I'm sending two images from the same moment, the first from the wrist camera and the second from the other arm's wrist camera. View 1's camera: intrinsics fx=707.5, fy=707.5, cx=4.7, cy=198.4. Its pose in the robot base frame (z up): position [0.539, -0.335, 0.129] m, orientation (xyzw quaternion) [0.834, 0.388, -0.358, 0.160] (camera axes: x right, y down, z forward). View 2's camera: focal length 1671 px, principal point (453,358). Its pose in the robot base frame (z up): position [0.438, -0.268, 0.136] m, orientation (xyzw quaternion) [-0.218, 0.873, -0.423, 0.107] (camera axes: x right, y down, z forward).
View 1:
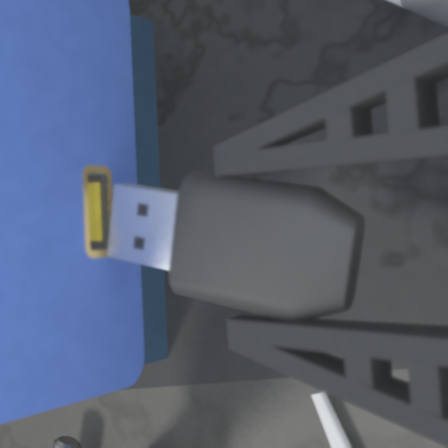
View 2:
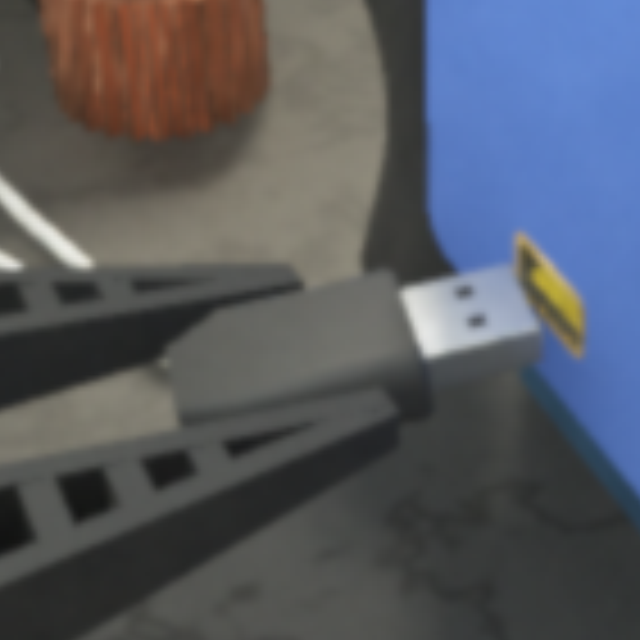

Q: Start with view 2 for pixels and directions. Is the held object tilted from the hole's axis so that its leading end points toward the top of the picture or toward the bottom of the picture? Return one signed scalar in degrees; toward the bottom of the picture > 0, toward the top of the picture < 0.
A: 1.6
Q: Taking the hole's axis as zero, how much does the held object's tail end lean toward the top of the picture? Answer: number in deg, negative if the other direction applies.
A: 1.6
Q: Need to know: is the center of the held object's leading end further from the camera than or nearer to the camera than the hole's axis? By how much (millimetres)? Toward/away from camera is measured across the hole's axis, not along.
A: 2.8 mm further
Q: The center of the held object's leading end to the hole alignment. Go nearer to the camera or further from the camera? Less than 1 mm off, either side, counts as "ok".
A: nearer
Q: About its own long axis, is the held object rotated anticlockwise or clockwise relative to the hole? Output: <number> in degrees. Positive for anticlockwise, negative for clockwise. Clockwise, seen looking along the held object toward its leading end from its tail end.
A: 3.0
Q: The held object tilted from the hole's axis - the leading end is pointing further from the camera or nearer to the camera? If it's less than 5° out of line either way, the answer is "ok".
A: nearer
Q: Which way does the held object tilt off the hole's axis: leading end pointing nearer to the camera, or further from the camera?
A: nearer
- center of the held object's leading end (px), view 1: (116,219)
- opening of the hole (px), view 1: (98,211)
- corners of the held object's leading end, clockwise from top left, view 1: (113,183), (127,183), (119,254), (105,257)
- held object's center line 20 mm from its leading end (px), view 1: (235,241)
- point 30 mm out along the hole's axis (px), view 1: (277,200)
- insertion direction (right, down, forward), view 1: [-0.69, 0.06, 0.72]
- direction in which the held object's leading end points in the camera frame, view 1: [-0.77, -0.14, 0.62]
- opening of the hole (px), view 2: (549,294)
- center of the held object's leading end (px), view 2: (527,311)
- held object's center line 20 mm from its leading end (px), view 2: (335,359)
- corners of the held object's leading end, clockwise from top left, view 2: (510,261), (541,326), (546,362), (515,296)
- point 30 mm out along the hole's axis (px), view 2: (265,373)
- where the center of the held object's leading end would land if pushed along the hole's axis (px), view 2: (541,307)
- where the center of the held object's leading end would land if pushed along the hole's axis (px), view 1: (109,220)
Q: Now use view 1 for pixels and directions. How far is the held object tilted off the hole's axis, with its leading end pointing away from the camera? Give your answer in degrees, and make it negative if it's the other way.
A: -7.3
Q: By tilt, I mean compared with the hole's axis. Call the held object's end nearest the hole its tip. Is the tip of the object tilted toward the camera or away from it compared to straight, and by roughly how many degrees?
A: Toward the camera, 7.3°
